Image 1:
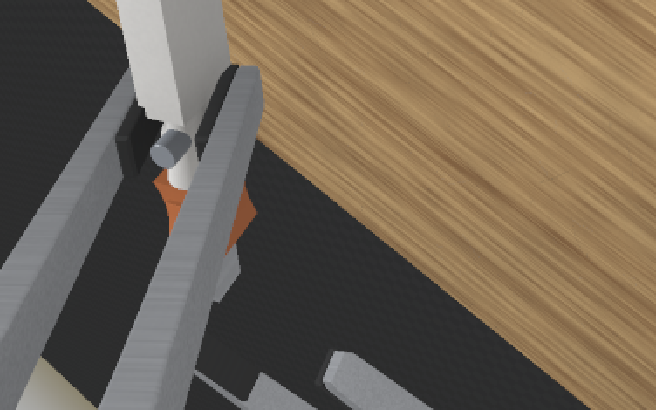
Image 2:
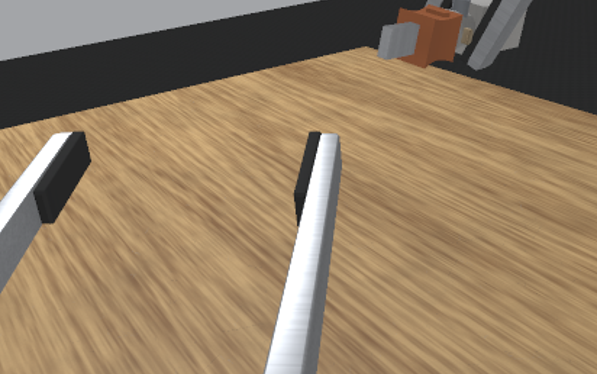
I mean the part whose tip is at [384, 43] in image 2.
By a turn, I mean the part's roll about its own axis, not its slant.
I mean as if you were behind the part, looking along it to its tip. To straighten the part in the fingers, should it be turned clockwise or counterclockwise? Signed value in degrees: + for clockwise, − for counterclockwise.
-18

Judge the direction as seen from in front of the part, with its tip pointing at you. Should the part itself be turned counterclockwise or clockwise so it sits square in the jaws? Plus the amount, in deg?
18° clockwise
